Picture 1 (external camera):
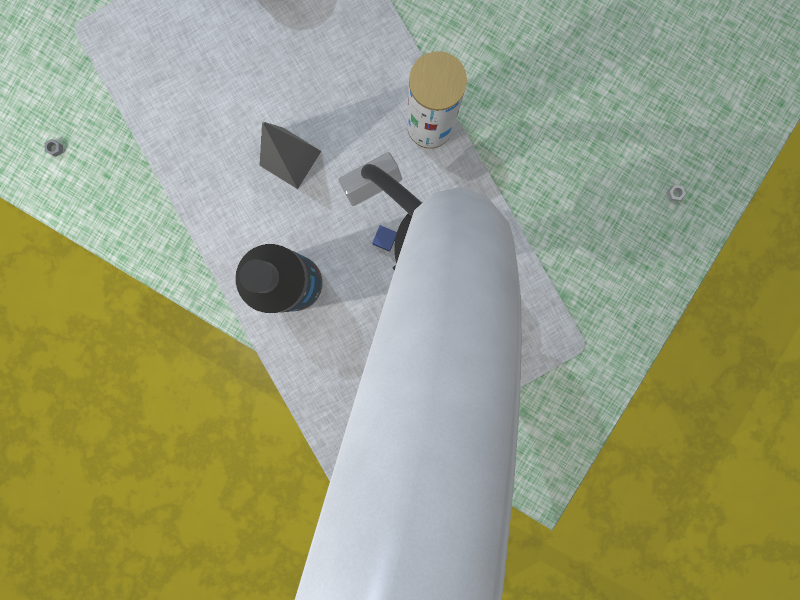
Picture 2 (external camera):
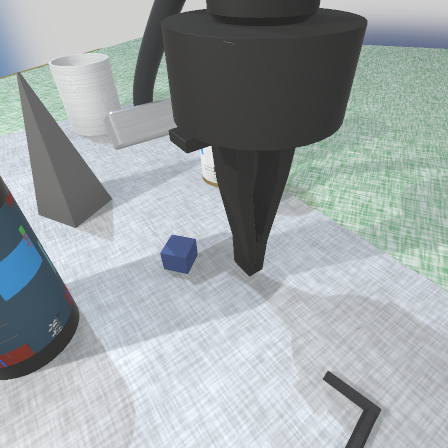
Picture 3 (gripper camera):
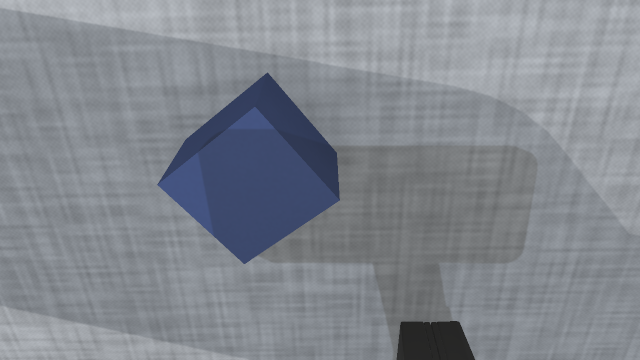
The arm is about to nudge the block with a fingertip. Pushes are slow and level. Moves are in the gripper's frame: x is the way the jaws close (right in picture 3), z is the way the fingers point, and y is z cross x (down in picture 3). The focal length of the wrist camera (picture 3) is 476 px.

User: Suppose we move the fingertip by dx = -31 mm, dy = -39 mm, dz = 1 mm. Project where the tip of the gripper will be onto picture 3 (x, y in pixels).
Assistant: [280, 205]

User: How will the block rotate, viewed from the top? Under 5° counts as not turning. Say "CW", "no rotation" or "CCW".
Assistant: no rotation

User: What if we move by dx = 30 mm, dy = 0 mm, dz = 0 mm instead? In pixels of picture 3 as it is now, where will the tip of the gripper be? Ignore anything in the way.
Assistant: [558, 351]
